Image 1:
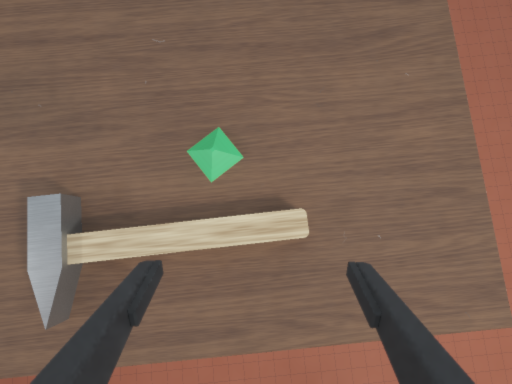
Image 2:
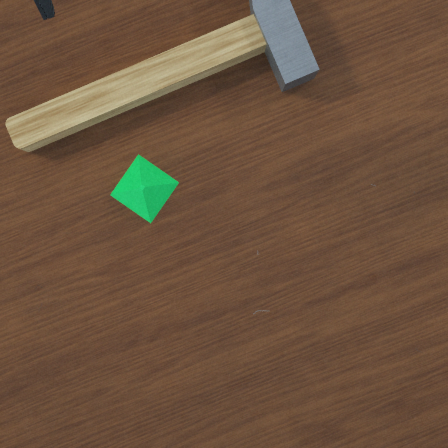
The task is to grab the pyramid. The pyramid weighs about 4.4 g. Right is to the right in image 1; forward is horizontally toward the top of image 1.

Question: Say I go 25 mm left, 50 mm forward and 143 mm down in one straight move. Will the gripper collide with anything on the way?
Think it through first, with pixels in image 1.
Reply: Path of the gripper's tip: [254, 266] to [223, 179]
Height above the table: 136 mm to -7 mm
After 146 mm, a finger hits the table at [190, 182].
Answer: Yes.
